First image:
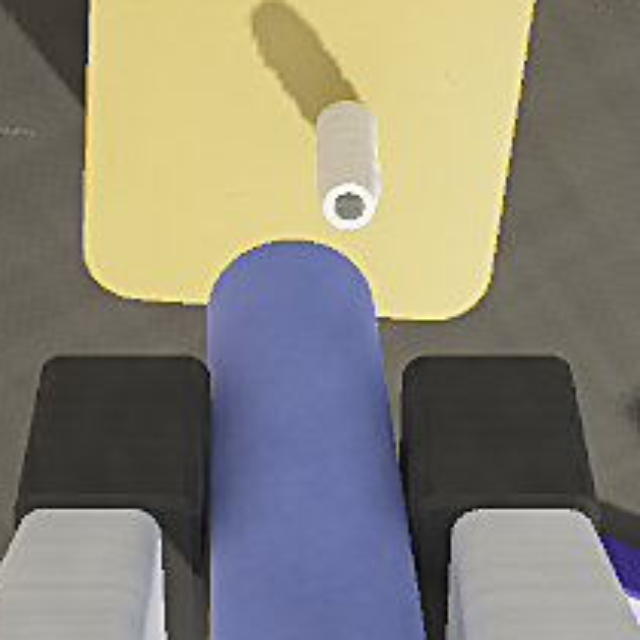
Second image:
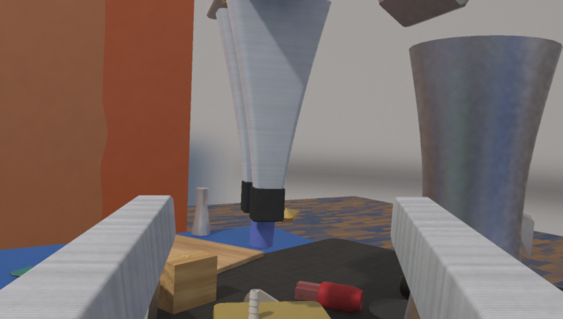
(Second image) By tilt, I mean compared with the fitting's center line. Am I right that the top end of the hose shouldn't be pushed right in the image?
Yes
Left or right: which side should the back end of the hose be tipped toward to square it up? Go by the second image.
Left
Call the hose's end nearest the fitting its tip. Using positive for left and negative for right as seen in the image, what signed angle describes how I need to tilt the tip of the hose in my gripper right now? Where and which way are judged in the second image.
-2.4°
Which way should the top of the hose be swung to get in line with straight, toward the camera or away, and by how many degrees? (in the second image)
Away from the camera, 2.3°
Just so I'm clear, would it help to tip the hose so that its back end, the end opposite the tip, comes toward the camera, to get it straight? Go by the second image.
No
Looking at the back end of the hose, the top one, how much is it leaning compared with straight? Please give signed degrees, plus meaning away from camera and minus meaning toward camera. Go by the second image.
-2.3°
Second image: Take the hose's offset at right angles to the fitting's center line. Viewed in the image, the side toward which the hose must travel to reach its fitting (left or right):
Left
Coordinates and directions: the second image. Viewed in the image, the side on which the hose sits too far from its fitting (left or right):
Right
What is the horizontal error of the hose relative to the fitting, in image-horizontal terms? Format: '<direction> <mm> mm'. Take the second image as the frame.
right 2 mm
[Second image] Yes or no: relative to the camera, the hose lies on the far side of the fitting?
Yes
